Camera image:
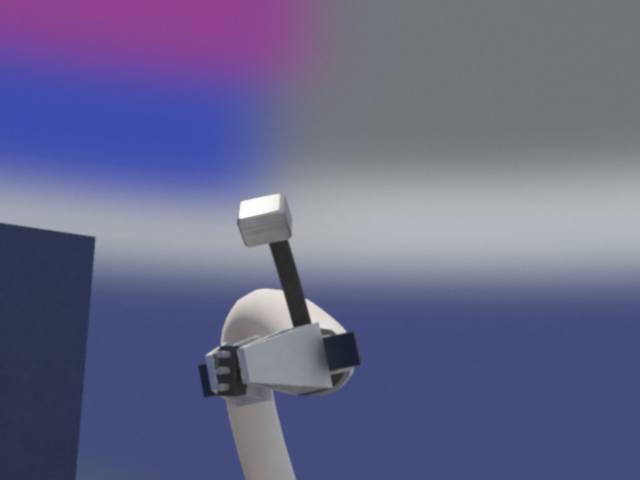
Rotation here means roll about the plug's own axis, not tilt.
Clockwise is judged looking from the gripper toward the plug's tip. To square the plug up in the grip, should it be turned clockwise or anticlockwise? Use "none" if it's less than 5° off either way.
Clockwise

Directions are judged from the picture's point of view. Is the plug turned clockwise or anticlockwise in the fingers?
Clockwise
